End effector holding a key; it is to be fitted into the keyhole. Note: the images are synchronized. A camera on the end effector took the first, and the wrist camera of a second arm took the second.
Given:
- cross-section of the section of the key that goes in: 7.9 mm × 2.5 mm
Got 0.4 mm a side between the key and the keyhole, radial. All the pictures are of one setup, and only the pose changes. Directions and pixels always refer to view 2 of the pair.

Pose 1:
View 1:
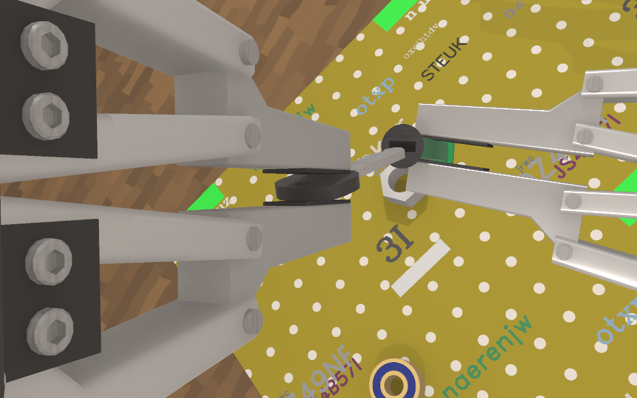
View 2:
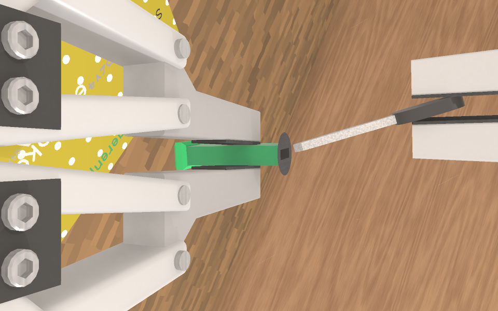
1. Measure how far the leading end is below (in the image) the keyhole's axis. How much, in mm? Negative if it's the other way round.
-1.7
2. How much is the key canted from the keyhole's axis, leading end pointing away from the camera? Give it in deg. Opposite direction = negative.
-9.5
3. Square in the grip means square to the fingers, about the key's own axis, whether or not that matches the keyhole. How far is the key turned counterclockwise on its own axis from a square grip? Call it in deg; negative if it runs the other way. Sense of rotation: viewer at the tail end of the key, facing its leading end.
-3.6
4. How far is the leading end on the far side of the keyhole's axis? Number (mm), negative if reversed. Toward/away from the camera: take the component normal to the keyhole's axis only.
-0.1
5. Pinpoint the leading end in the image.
[294, 148]

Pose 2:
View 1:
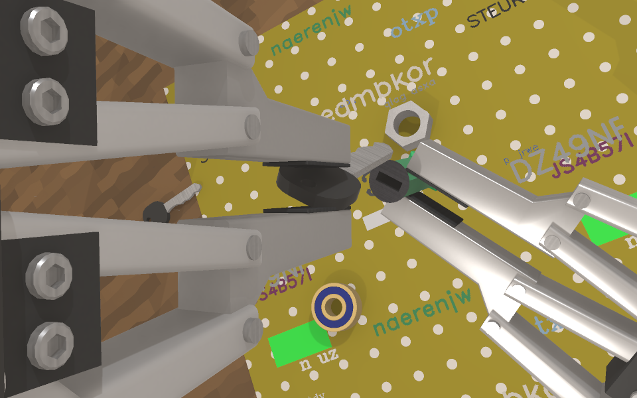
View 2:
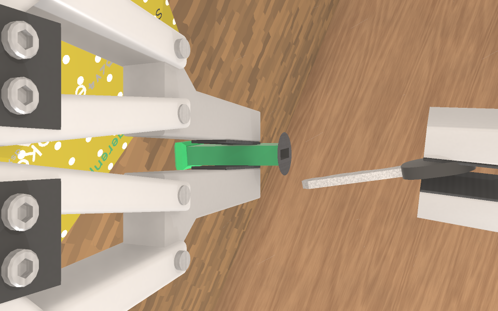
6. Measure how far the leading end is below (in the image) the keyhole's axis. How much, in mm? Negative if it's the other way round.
9.8
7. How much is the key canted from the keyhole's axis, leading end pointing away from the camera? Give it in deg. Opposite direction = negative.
3.1
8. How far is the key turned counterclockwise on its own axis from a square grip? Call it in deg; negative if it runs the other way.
-26.7
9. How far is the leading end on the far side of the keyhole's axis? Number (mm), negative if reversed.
5.4
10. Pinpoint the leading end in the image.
[303, 184]

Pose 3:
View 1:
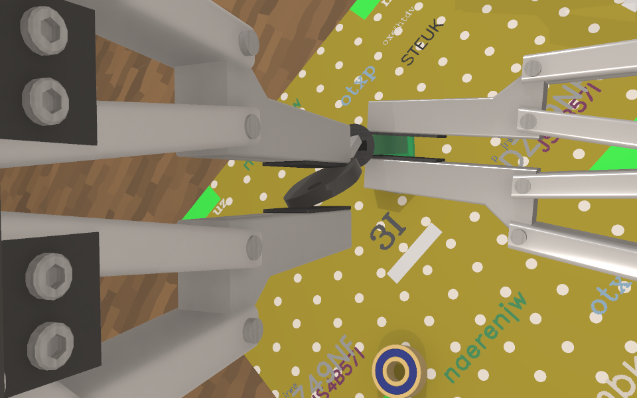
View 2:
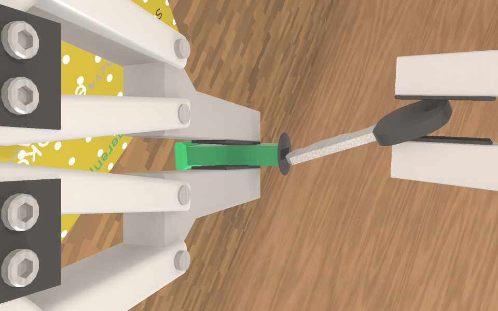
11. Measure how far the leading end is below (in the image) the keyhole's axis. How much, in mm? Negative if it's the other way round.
1.5
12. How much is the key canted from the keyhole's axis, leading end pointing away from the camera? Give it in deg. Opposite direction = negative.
15.8
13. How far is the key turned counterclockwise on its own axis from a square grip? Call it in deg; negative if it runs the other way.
22.5
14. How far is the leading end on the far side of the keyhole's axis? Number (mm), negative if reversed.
0.9
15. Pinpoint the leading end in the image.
[288, 158]

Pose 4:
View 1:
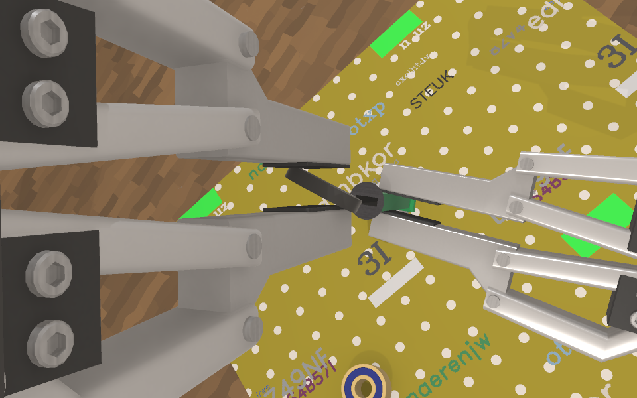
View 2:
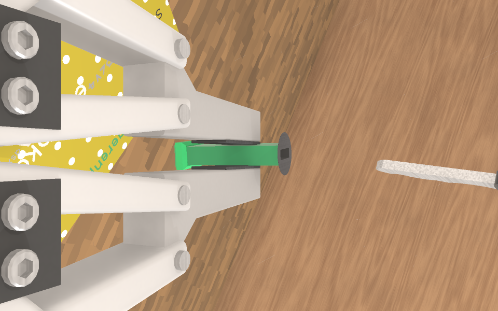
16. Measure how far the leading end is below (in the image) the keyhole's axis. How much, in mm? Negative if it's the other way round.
3.7
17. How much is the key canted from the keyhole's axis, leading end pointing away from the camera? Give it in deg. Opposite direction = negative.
16.6
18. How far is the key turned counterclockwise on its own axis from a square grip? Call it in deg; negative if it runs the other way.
-28.2
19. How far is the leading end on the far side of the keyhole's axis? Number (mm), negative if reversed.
-3.7
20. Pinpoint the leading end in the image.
[378, 165]

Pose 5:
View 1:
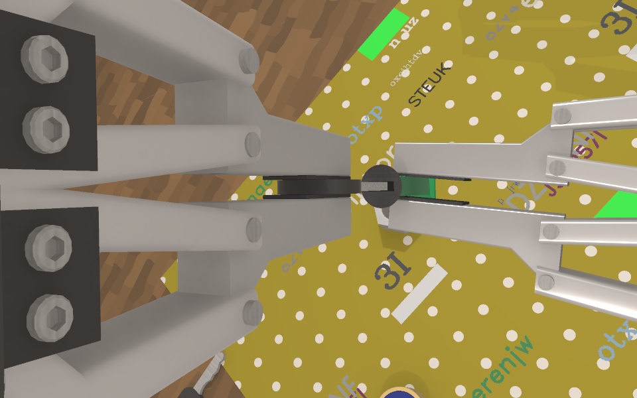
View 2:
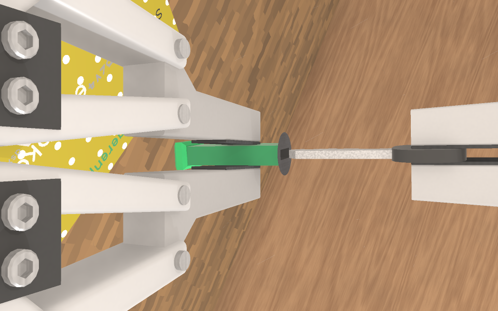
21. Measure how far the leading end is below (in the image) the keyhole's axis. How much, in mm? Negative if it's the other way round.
0.0
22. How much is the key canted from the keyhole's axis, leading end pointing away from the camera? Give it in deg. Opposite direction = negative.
0.0
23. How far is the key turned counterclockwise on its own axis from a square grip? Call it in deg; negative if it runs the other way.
0.0
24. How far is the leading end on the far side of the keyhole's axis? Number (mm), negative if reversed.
0.0
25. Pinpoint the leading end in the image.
[290, 153]

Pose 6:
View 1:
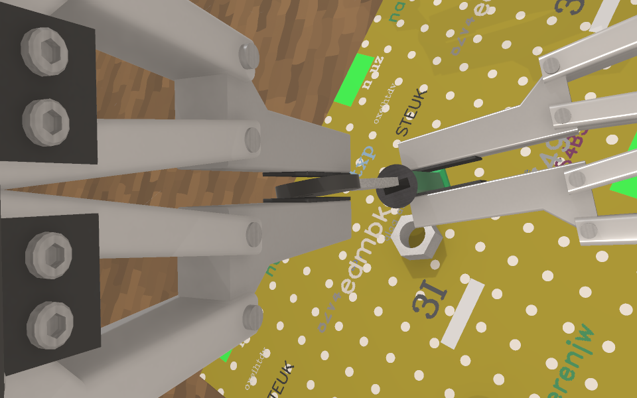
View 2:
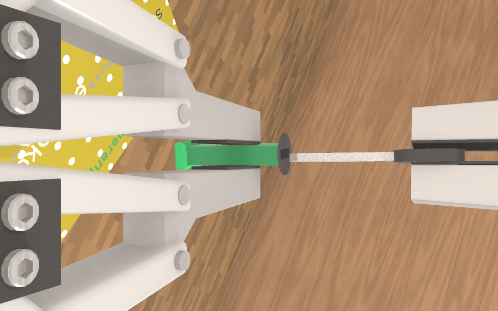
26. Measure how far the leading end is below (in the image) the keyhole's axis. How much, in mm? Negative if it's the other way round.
1.3
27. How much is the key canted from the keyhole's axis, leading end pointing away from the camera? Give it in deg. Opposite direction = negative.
-6.6
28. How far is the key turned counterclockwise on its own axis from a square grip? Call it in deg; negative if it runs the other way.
8.7
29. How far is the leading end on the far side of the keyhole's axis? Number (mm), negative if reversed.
0.8
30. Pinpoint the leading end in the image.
[290, 157]
